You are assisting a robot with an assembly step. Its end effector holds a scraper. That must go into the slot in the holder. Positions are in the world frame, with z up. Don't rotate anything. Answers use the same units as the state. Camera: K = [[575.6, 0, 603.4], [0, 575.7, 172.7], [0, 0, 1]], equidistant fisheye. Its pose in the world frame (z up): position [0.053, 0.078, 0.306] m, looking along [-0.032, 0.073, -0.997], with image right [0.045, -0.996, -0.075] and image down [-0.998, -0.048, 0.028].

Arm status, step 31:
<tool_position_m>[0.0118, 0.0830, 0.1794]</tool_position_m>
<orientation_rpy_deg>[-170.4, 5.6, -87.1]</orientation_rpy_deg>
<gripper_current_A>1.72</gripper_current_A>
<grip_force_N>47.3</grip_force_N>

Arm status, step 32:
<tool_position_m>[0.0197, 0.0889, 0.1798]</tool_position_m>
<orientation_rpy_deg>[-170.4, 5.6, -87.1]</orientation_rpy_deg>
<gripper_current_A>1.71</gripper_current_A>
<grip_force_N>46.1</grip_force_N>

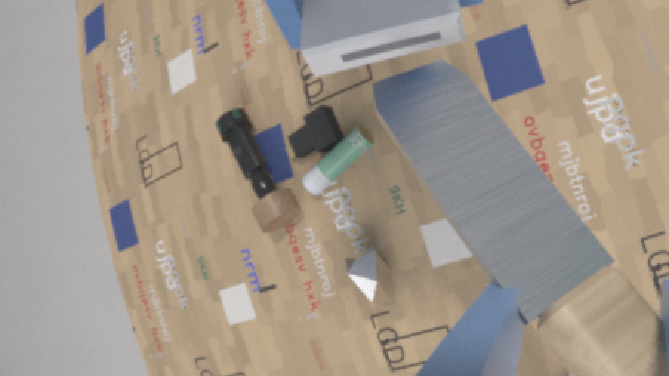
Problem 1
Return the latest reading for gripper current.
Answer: 1.71 A
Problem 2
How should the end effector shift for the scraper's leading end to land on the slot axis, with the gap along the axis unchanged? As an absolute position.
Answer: [0.0183, 0.0927, 0.1802]
